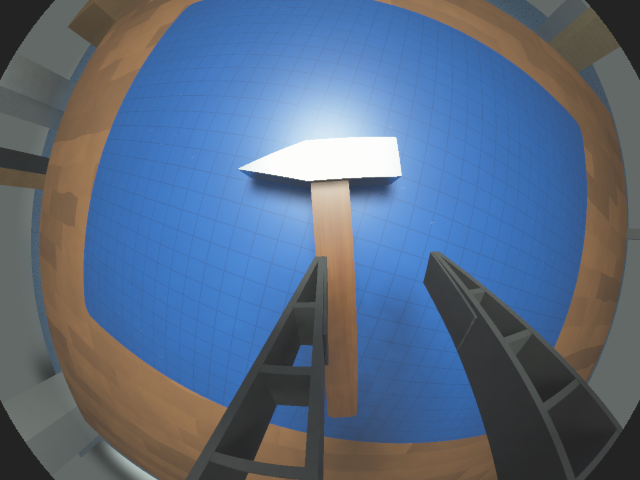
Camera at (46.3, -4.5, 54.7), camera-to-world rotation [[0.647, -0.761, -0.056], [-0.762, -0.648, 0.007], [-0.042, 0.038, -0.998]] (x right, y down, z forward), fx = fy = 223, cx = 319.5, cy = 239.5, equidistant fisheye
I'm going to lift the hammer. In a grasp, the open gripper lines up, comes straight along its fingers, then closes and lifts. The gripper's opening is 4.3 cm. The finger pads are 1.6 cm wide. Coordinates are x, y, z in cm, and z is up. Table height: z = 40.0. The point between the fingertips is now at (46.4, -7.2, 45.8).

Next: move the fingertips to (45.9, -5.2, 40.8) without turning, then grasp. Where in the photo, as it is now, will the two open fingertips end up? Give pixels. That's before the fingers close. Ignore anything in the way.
(299, 243) and (367, 241)

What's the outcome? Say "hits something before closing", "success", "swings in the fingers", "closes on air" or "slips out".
success

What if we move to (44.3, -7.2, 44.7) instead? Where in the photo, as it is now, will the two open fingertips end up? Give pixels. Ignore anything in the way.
(297, 302) and (387, 298)

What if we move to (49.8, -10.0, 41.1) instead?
(396, 247) and (454, 244)
